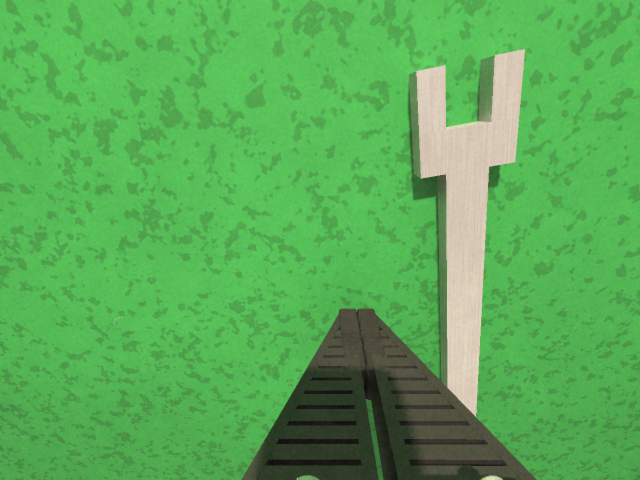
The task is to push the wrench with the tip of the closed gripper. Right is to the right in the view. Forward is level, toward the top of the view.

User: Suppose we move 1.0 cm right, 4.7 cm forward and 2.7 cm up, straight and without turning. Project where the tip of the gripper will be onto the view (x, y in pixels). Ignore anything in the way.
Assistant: [411, 251]

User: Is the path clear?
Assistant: Yes.
